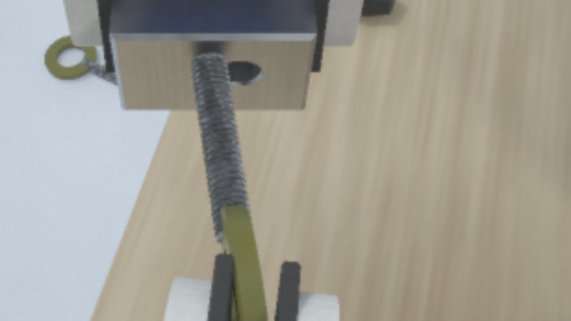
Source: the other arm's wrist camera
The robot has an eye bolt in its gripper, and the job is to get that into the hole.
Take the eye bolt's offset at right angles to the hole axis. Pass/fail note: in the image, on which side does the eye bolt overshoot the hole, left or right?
Left

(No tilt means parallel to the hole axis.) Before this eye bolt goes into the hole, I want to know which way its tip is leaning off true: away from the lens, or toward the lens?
Toward the lens

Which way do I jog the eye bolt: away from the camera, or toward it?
away

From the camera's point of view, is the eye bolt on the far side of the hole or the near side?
The near side

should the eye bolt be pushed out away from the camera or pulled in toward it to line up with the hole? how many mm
pushed out away from the camera, 3.4 mm

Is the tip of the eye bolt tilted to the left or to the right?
The tip is tilted to the left.

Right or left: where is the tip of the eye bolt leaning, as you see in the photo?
left
